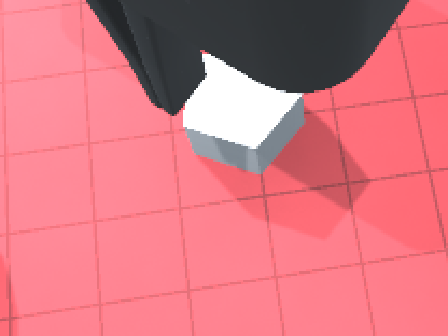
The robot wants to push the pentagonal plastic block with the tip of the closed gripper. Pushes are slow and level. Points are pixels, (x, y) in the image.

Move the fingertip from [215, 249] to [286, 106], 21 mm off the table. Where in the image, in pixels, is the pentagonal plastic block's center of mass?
[241, 107]

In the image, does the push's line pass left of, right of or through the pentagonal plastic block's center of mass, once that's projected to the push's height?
Right of it

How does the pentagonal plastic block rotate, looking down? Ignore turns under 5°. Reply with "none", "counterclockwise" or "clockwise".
counterclockwise
